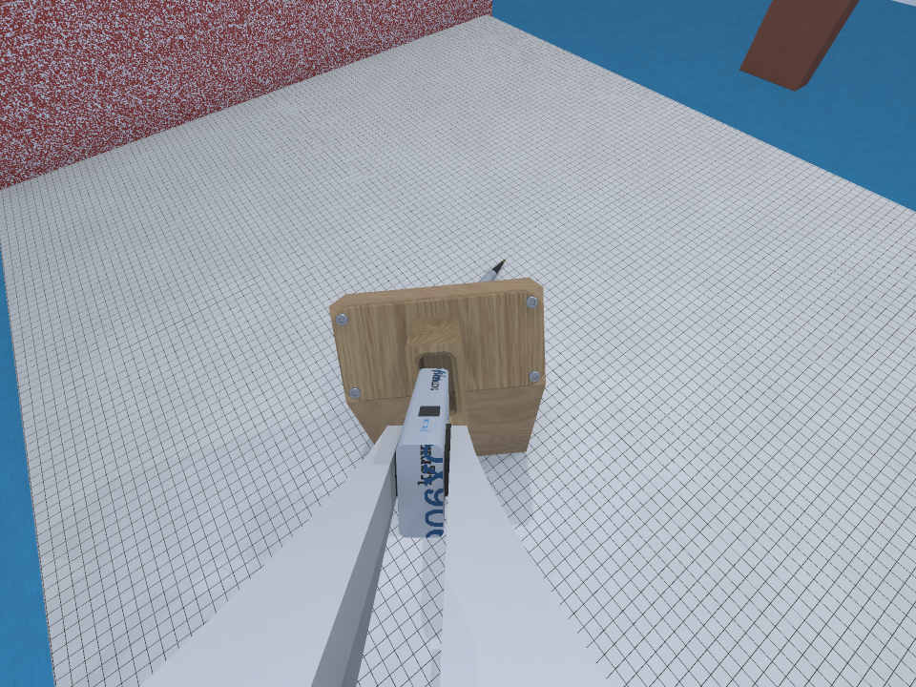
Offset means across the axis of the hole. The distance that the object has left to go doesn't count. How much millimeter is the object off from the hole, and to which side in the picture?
1 mm to the left
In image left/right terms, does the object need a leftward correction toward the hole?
No
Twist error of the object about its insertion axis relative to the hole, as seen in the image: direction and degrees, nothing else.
clockwise 5°
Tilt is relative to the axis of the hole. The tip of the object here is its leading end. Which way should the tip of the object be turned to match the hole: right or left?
Left
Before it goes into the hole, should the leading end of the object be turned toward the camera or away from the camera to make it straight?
toward
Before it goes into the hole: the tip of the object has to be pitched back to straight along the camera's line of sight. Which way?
Toward the lens
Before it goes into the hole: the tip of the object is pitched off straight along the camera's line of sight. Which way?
Away from the lens
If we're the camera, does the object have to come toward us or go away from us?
away from us
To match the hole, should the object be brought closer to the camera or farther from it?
Farther
